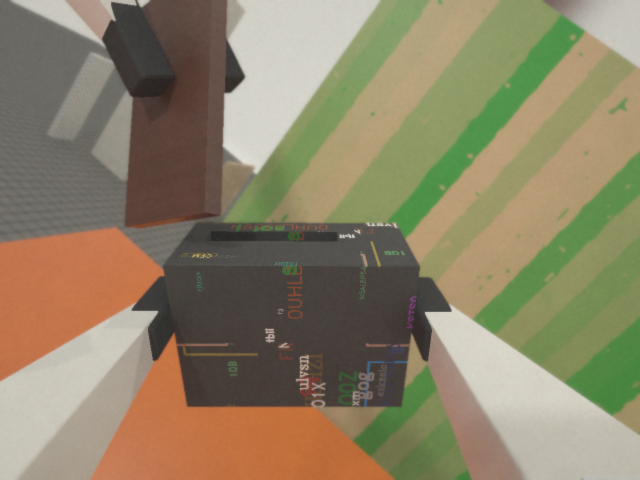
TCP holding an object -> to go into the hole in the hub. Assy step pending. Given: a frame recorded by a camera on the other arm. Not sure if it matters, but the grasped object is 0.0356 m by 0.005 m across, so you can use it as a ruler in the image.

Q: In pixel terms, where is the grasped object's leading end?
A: (168, 221)

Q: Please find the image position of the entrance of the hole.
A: (272, 236)

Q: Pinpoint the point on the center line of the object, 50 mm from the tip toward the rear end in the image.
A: (177, 46)

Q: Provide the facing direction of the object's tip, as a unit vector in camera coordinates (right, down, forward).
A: [0.01, 0.99, -0.13]

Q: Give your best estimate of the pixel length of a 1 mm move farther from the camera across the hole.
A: 1.5

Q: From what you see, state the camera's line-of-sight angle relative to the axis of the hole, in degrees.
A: 66 degrees

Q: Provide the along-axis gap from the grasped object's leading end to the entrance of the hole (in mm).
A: 7 mm

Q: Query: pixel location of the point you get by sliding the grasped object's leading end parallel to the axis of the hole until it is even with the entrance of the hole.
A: (172, 246)

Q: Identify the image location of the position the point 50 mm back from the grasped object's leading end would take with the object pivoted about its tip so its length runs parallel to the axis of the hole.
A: (134, 1)

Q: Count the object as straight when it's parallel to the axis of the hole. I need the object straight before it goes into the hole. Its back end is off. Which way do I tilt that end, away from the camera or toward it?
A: Toward the camera.

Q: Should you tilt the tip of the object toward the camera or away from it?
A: away

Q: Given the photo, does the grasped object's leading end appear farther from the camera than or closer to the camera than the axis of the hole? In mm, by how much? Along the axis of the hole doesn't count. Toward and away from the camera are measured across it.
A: 0 mm

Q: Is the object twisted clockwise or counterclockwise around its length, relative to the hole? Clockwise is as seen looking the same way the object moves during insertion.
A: clockwise

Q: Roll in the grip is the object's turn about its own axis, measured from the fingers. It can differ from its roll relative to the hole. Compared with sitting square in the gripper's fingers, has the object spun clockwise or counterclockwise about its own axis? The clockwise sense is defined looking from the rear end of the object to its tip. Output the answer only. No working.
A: counterclockwise

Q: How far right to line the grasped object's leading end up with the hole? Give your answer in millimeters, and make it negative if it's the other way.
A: 27

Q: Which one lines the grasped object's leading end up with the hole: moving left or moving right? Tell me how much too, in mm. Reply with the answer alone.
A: right, 27 mm
